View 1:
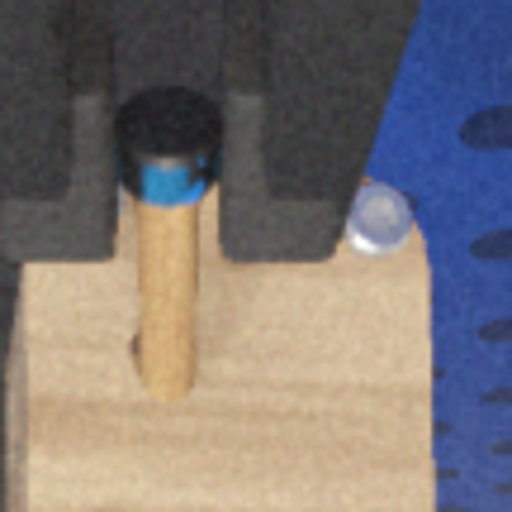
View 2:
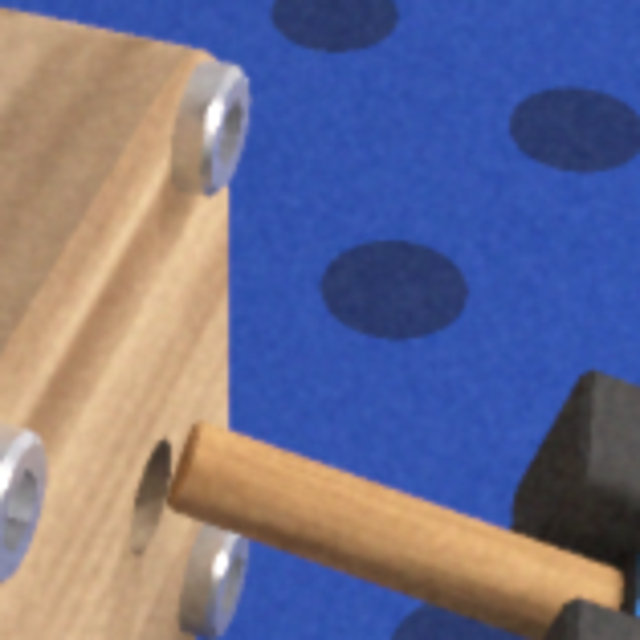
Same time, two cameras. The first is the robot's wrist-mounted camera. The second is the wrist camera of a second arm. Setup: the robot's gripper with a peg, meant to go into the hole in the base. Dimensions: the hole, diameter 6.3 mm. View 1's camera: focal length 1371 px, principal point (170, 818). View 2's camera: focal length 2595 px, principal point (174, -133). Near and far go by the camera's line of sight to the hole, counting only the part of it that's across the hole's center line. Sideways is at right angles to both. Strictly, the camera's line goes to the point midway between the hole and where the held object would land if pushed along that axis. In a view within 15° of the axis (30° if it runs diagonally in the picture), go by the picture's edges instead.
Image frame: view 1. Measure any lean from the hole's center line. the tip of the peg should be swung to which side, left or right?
left
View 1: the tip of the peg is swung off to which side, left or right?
right
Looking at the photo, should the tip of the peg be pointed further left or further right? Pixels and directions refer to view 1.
It should be pointed further left.
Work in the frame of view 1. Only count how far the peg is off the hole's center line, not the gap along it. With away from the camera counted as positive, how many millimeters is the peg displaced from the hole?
-2.9 mm
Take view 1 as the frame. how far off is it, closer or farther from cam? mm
closer, 2.9 mm
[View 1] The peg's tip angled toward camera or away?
toward
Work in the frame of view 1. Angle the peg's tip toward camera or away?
away
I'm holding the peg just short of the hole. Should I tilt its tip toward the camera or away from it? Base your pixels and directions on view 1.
Away from the camera.
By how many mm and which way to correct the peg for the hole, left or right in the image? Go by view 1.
1.4 mm left
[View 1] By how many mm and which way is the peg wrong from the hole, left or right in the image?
1.4 mm right
